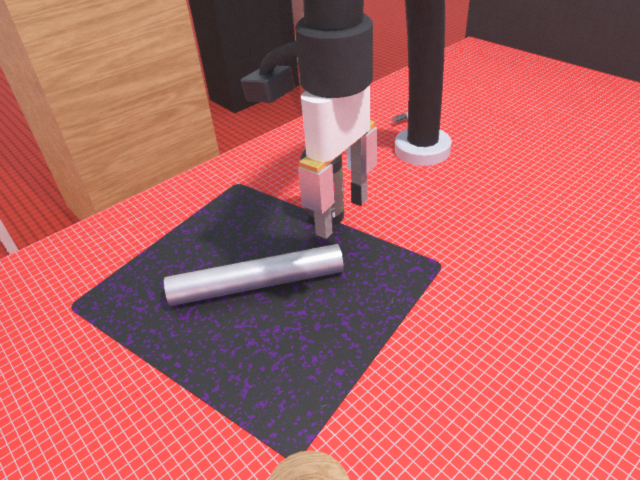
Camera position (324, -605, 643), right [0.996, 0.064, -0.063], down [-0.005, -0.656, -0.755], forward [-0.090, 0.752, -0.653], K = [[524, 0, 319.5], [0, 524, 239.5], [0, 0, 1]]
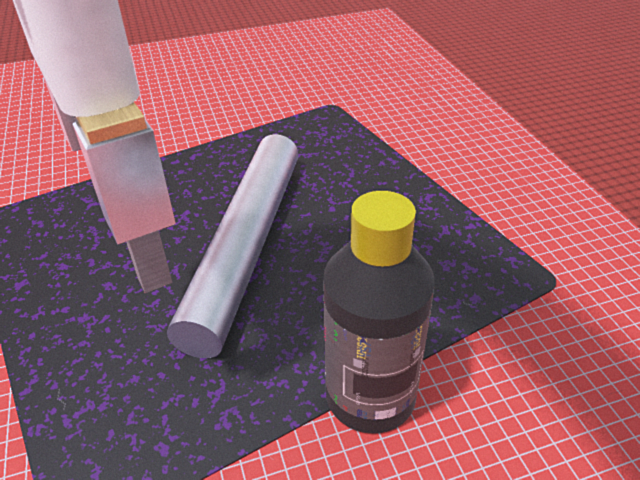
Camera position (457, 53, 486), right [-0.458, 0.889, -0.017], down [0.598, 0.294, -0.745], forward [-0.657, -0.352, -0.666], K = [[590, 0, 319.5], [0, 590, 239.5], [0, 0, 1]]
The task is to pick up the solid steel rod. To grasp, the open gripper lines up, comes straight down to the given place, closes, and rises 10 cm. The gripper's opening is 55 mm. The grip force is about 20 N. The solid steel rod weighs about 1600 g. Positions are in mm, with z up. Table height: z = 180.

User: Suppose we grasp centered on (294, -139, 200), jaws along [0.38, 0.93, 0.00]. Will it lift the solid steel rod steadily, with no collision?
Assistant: No.
